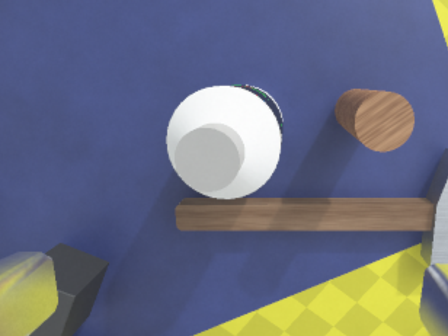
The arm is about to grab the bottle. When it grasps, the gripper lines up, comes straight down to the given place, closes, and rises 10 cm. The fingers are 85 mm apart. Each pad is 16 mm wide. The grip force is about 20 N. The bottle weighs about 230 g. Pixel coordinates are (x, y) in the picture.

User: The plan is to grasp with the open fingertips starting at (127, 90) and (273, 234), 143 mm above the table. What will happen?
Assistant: The fingers miss it, and close on air.
